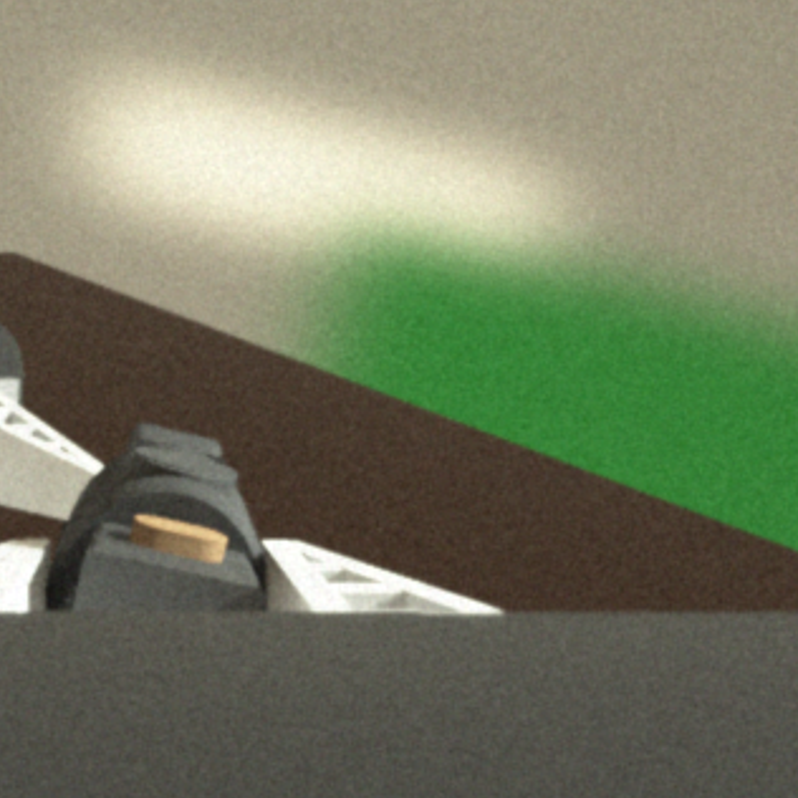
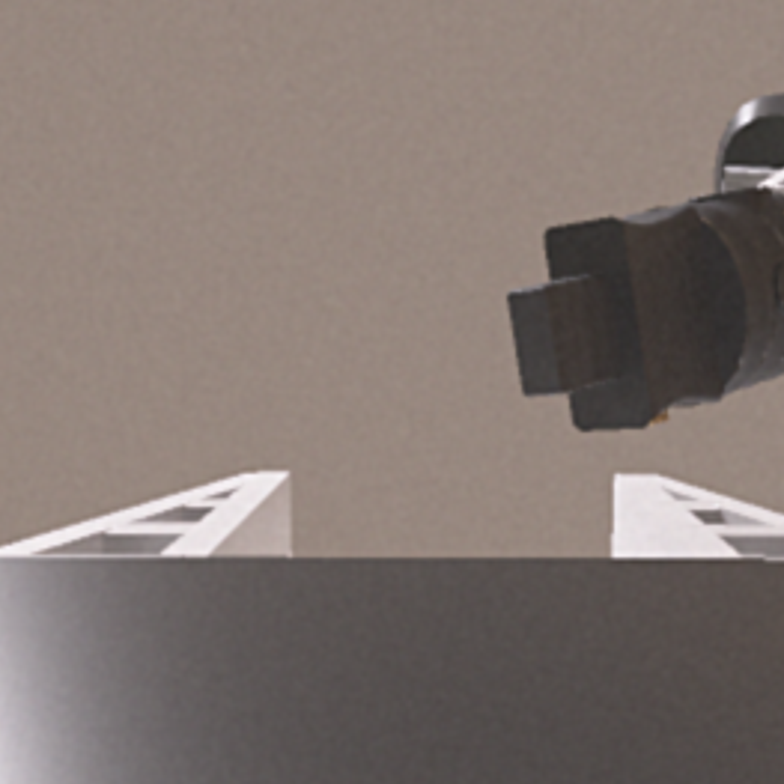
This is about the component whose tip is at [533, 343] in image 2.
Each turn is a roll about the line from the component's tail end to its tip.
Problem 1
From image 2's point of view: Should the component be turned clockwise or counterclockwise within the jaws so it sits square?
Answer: clockwise
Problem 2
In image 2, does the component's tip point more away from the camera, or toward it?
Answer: toward
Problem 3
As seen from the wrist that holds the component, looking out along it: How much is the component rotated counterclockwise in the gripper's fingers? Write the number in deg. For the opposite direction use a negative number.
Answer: -13
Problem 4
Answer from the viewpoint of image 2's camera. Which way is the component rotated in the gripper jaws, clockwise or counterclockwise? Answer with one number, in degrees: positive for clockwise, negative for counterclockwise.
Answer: -13
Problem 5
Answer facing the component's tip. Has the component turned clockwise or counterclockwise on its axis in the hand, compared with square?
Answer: counterclockwise
